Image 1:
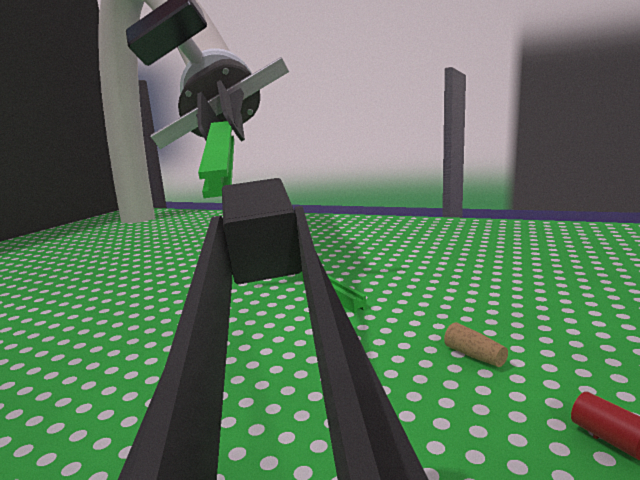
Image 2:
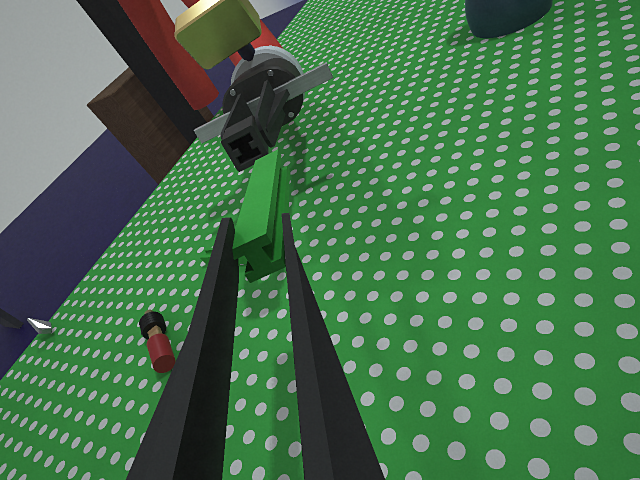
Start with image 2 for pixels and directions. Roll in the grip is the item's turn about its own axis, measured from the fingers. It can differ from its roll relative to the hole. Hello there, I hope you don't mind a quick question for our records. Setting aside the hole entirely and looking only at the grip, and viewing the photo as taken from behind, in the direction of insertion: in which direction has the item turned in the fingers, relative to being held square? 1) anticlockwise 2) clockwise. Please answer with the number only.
1
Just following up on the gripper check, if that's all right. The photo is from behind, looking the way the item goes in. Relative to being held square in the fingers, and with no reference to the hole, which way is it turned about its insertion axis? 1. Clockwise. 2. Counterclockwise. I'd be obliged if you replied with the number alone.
2
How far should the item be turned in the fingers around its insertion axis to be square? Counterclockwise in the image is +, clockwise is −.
-24°
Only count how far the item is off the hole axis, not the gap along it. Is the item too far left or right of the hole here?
right
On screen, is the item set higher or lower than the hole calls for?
higher
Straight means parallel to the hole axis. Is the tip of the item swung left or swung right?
It's swung right.
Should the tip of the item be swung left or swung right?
It should be swung left.
